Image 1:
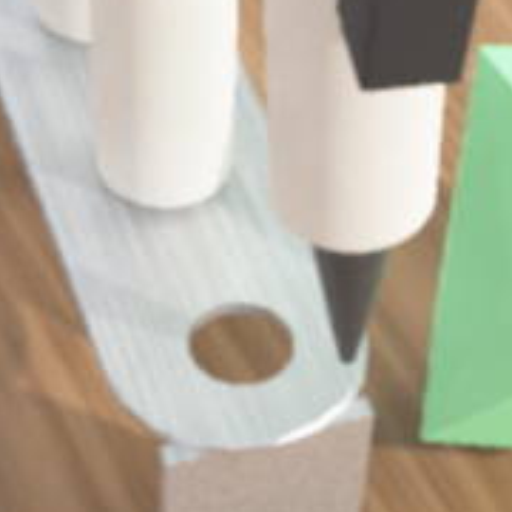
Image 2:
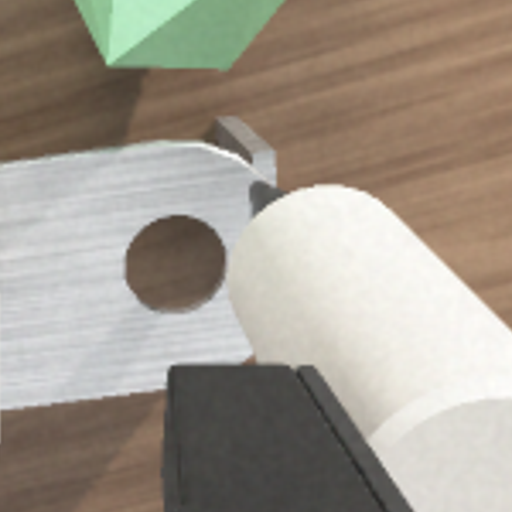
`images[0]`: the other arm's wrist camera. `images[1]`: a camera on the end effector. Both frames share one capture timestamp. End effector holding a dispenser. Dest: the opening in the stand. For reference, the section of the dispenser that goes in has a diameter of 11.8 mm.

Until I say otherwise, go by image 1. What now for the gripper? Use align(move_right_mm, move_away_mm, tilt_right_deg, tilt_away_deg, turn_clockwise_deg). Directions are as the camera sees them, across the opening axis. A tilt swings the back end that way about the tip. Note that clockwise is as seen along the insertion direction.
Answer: align(-13.5, 5.6, 3, 1, 0)
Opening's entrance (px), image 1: [241, 343]
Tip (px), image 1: [347, 357]
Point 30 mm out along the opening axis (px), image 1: [248, 174]
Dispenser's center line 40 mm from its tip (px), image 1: [353, 119]
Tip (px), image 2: [258, 189]
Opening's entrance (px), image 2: [175, 265]
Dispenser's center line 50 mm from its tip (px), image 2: [378, 358]
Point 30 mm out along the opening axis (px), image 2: [214, 346]
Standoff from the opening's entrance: 5.8 mm
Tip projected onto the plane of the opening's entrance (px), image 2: [249, 179]
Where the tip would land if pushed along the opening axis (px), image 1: [343, 385]
